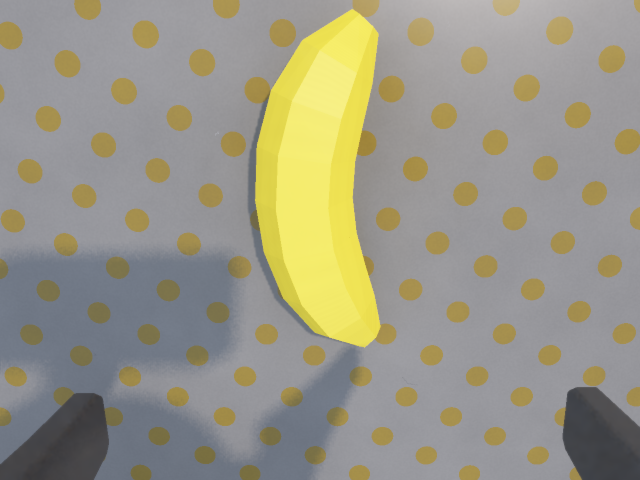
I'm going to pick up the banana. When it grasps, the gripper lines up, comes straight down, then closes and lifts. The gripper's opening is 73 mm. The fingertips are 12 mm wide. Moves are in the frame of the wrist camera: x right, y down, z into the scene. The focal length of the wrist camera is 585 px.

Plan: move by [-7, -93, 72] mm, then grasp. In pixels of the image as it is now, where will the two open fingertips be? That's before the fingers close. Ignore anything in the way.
[173, 11] and [432, 5]

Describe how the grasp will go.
A finger catches its edge, and pushes it aside.
